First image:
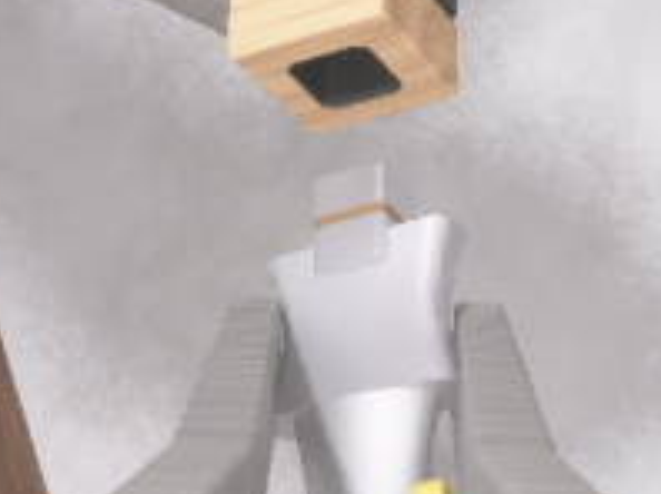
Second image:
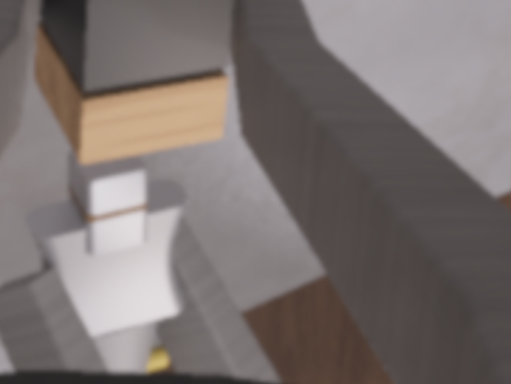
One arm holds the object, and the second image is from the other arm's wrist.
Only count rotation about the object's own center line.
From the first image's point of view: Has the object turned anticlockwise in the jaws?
yes
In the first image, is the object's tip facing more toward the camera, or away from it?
away
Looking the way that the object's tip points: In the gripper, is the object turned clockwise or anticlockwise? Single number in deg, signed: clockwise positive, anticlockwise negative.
-28
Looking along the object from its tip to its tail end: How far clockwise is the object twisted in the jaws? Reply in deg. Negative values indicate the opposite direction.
28
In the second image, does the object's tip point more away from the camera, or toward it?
toward
